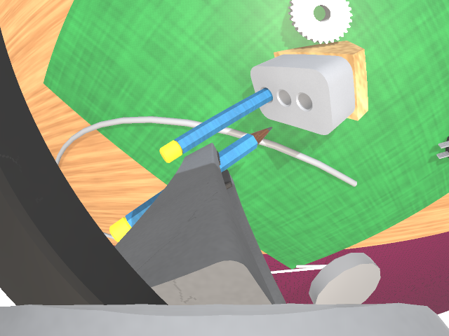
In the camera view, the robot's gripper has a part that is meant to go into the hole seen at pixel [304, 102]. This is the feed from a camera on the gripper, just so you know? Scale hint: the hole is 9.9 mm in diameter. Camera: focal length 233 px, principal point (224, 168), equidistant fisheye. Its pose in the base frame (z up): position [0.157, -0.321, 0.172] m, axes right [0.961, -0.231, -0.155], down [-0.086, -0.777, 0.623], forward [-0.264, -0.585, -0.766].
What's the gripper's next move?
Move the part 2 mm up in the image and 16 mm towards the camera. Then push it straight in.

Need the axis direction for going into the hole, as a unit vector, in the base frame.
[0.71, 0.06, -0.70]

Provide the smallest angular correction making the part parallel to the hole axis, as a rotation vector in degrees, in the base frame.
[0, 0, 0]

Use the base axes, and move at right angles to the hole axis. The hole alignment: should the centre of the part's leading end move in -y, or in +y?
+y
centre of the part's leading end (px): (271, 127)
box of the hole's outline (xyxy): [297, 93, 311, 110]
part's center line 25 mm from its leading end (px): (239, 149)
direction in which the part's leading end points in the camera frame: [0.78, -0.54, 0.32]
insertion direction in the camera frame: [0.78, -0.54, 0.31]
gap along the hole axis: 17 mm
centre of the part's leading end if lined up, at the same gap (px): (284, 114)
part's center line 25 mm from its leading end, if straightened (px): (238, 149)
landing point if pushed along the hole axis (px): (290, 114)
